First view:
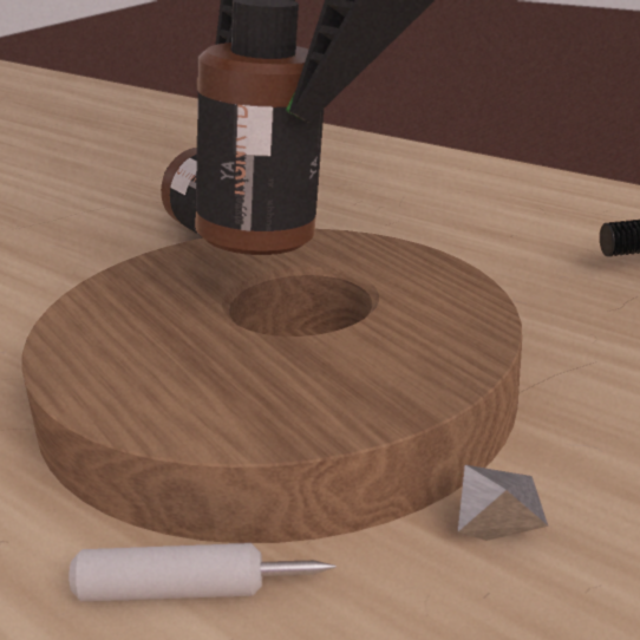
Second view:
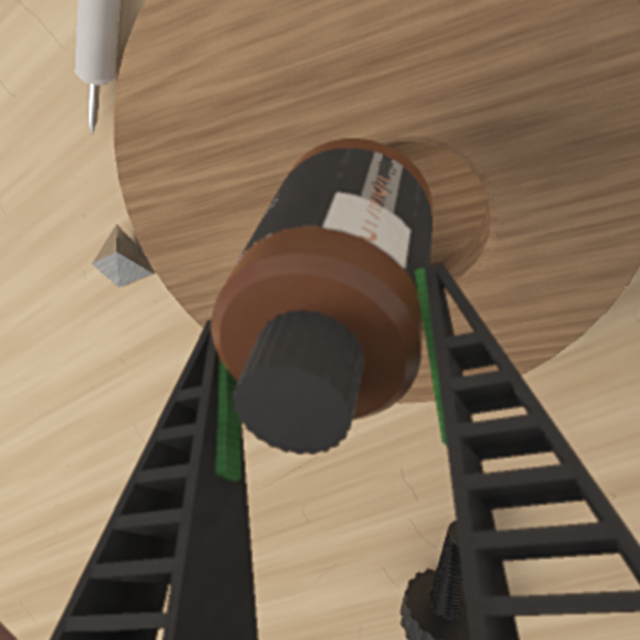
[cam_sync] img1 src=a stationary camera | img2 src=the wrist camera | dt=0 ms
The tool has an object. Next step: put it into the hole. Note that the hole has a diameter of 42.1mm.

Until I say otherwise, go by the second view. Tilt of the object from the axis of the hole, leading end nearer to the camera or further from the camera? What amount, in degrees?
Nearer, 7°

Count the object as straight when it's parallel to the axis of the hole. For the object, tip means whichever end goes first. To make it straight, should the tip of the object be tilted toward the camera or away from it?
The tip should be tilted 7° away from the camera.

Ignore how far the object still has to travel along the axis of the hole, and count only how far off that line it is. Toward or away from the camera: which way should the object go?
Away from the camera

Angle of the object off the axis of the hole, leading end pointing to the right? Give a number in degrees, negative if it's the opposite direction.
-2

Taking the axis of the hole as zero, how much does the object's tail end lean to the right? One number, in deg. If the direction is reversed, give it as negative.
2
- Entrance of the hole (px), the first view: (300, 299)
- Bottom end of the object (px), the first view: (254, 235)
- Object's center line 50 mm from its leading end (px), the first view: (263, 45)
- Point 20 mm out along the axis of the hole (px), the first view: (296, 235)
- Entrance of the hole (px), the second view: (404, 224)
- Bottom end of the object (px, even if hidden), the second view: (356, 206)
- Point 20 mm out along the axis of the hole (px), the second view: (397, 256)
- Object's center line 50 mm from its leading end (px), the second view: (307, 361)
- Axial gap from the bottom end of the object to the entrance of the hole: 25 mm
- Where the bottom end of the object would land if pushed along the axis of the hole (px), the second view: (371, 172)
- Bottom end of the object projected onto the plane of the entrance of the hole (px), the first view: (261, 319)
